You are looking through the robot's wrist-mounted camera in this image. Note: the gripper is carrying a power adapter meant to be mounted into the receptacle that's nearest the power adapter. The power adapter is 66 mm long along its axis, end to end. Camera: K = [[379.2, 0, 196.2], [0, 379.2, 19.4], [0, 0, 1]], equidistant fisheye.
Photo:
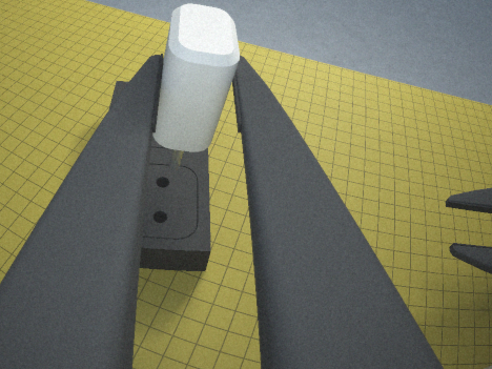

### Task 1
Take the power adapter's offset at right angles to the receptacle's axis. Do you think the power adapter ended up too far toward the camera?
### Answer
No

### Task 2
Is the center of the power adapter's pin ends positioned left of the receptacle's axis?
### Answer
No

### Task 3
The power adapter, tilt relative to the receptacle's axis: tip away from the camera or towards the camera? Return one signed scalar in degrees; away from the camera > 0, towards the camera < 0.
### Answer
+0.7

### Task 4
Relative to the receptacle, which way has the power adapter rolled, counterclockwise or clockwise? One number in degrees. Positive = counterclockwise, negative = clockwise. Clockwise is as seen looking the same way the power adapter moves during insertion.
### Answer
0.0

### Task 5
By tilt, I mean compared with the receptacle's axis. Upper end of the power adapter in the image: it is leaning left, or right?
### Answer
right

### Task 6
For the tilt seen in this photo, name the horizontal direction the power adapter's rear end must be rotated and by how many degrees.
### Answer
Left, 6.8°

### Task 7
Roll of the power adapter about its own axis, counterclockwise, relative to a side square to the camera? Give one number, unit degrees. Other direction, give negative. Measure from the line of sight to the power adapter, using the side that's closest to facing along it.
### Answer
+8.4

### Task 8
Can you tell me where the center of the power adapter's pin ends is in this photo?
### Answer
(174, 150)

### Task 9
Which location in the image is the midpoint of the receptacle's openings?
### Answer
(161, 199)

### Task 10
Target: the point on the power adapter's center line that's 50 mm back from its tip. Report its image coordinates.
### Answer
(196, 63)

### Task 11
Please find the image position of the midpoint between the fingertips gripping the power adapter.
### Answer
(196, 58)

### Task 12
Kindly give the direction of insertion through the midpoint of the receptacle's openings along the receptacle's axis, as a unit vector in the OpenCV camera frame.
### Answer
[-0.08, 0.86, 0.51]

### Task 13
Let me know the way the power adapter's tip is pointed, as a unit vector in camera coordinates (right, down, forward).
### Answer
[-0.19, 0.84, 0.51]

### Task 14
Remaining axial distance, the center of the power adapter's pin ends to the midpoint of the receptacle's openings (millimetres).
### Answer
16.8 mm

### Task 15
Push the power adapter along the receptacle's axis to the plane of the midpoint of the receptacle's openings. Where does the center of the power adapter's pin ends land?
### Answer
(173, 172)

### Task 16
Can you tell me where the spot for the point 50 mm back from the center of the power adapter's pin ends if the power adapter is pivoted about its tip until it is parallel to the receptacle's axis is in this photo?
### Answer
(180, 60)

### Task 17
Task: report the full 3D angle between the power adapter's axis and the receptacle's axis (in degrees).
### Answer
6.8°
